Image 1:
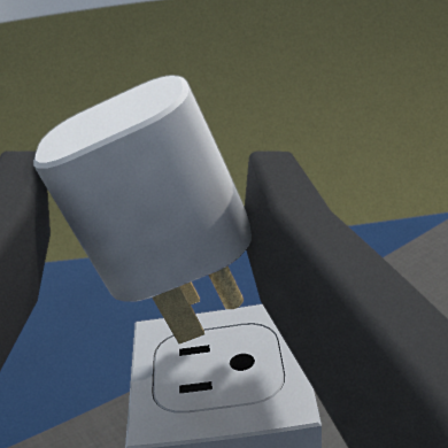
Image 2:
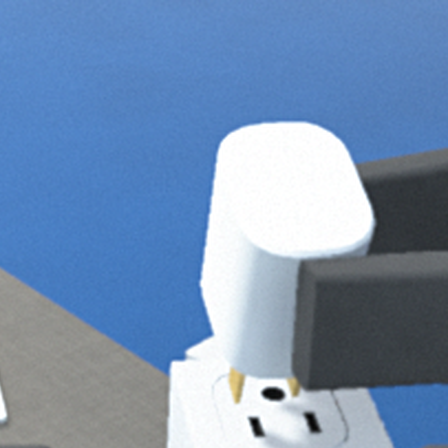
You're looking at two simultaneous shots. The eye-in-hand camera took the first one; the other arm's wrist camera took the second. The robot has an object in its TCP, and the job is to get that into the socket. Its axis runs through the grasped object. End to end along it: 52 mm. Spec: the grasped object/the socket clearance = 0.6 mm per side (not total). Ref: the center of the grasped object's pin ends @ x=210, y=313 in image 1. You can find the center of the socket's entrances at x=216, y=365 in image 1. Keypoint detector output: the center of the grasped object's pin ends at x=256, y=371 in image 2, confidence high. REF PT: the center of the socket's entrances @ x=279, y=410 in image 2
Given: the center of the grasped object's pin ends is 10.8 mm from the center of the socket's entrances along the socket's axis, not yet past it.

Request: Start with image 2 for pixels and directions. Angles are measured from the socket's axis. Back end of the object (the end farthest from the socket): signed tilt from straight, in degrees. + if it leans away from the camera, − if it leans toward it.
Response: -14°
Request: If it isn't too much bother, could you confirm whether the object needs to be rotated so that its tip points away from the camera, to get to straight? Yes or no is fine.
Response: No
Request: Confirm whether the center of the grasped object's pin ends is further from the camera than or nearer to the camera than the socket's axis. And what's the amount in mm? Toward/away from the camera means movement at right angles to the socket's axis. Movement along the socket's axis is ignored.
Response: nearer, 1.5 mm
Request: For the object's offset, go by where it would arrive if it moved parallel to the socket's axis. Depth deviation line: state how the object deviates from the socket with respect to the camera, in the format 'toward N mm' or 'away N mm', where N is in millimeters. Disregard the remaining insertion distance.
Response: toward 1.5 mm
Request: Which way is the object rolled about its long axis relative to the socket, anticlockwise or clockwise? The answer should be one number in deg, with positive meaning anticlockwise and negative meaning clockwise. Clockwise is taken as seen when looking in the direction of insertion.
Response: 3
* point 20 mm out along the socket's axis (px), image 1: x=204, y=297
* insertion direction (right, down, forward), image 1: [0.21, 0.87, 0.45]
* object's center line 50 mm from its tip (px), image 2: x=294, y=193
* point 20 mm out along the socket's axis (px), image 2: x=288, y=335
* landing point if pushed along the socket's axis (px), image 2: x=252, y=411
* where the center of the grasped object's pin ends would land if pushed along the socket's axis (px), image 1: x=216, y=348
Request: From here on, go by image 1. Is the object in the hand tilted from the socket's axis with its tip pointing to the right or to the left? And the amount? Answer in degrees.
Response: right, 14°
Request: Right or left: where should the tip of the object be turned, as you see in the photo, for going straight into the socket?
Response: left
